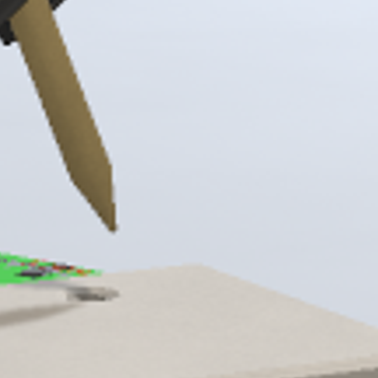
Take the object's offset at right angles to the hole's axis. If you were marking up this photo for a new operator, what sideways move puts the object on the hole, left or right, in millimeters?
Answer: Left, 3.3 mm
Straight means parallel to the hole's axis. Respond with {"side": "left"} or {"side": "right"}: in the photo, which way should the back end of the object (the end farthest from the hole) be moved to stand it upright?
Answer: {"side": "right"}
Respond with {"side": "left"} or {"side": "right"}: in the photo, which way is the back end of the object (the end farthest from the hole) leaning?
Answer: {"side": "left"}
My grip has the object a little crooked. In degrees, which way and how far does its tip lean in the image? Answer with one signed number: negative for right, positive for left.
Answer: -21°
